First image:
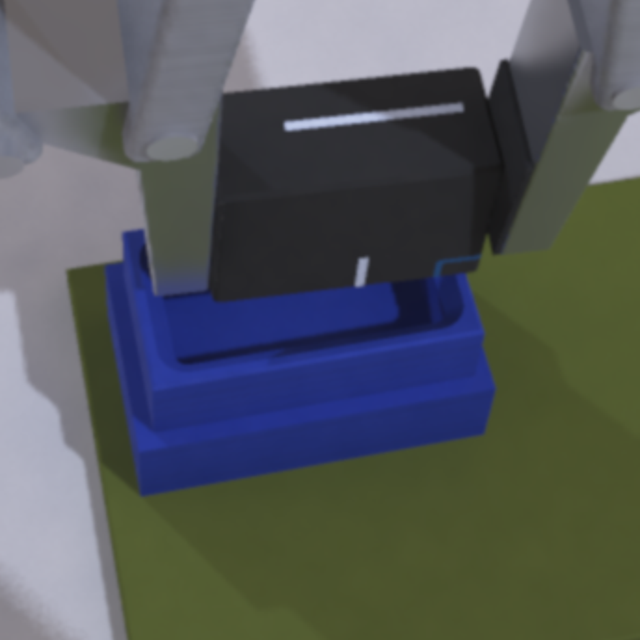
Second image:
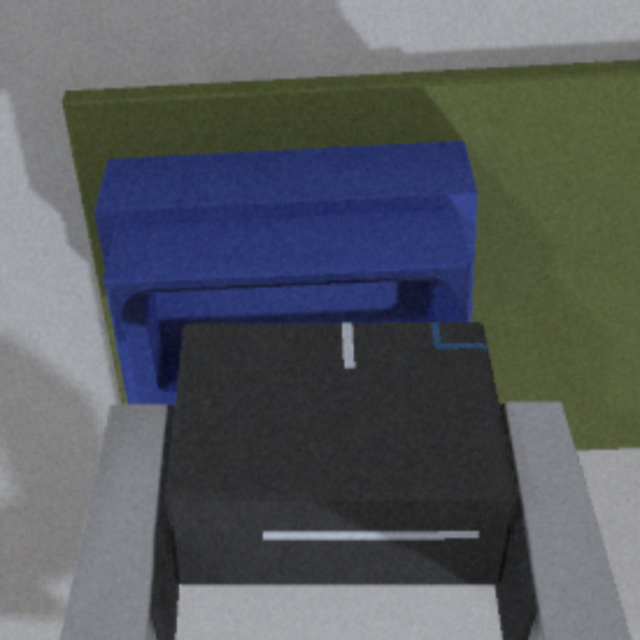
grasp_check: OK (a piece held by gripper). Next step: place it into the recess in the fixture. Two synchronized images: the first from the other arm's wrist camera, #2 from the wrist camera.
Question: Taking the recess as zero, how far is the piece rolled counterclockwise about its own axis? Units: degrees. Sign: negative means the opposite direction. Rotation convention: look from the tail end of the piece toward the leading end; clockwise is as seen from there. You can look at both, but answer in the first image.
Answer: -3
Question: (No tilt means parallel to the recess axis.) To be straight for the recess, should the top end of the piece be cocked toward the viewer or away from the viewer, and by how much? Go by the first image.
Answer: Away from the viewer, 3°
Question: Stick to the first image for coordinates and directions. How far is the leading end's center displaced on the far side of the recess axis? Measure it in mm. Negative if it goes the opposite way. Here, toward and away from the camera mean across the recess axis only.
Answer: 3.0
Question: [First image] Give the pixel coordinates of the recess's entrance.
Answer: [300, 280]
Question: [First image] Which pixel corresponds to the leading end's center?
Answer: [336, 237]
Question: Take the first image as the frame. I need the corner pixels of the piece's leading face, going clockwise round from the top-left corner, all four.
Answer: [202, 205], [450, 177], [473, 270], [216, 301]
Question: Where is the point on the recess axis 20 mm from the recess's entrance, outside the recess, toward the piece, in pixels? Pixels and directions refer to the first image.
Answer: [309, 181]
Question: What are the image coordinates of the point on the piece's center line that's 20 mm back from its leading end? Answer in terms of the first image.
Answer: [350, 143]
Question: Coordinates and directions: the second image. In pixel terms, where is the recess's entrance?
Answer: [291, 350]
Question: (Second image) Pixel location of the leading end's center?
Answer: [332, 367]
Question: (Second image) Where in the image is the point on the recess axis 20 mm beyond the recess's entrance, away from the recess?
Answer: [291, 487]
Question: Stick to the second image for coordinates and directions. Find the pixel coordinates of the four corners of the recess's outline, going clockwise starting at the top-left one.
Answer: [138, 304], [437, 291], [434, 393], [156, 405]
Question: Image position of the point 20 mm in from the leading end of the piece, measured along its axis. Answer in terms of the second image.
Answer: [338, 521]
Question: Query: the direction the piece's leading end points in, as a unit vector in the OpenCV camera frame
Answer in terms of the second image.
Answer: [0.01, -0.64, 0.77]
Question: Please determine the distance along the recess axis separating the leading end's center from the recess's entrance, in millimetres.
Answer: 5.0 mm
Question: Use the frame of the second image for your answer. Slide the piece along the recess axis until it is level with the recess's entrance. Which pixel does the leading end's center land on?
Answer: [330, 336]
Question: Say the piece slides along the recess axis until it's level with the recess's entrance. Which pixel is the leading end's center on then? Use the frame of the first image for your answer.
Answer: [334, 261]
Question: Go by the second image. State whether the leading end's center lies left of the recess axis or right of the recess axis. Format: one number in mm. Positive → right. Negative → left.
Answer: 4.3
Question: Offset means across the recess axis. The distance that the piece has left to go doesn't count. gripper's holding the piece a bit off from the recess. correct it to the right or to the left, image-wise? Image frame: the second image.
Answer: to the left
